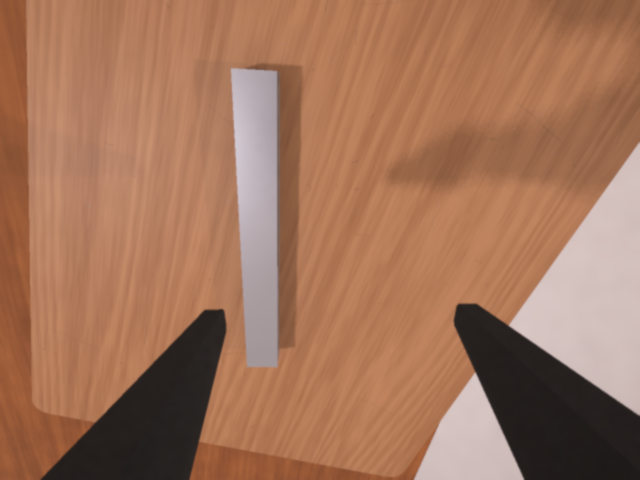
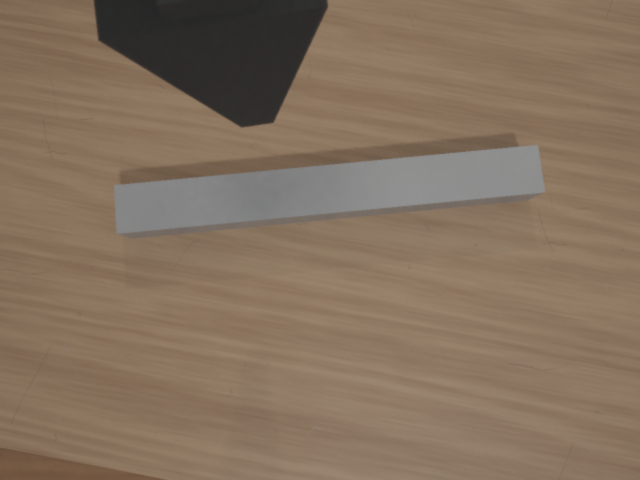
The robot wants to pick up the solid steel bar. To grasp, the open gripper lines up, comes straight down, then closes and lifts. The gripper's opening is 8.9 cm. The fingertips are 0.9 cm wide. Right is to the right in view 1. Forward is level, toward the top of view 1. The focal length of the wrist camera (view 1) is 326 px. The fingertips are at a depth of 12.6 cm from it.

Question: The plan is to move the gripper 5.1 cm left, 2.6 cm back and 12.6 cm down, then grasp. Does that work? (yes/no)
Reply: yes

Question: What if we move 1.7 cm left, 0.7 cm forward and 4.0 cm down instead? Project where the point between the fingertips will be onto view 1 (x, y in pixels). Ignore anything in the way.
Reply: (298, 253)

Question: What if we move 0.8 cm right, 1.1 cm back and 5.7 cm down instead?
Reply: (346, 268)

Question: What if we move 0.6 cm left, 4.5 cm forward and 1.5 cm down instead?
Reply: (324, 190)

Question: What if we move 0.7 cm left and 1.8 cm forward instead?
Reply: (324, 274)

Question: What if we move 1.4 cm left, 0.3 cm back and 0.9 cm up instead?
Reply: (305, 337)

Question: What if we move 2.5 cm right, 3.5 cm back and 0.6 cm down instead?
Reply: (394, 370)

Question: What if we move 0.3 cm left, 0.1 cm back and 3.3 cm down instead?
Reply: (329, 274)

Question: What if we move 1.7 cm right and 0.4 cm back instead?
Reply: (382, 323)
